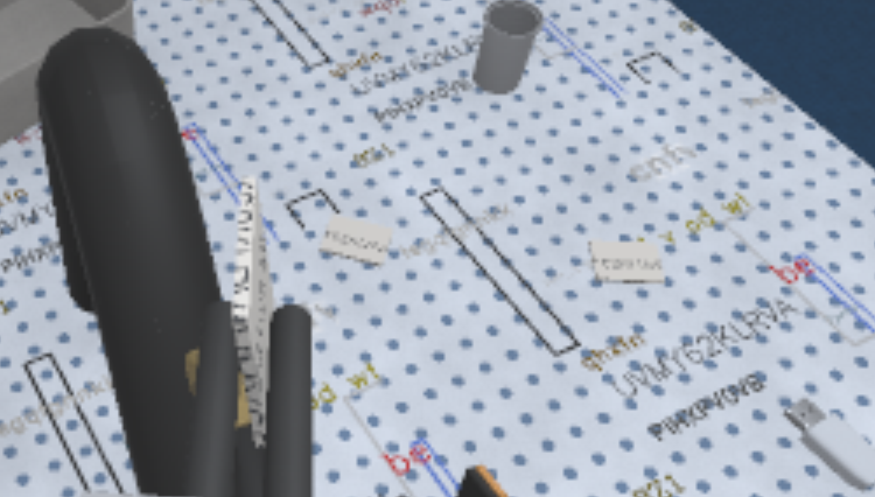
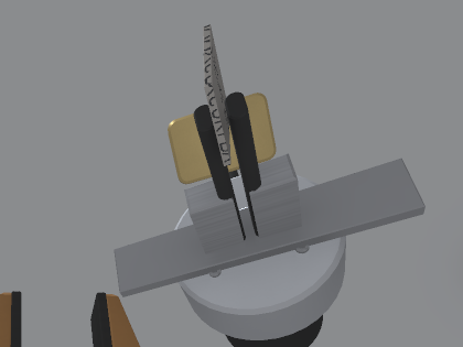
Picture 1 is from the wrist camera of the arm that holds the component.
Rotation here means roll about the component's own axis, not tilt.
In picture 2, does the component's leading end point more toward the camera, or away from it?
Toward
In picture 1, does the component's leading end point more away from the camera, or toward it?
Away
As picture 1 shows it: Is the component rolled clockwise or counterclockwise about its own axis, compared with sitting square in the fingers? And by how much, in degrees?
Counterclockwise, 9.4°
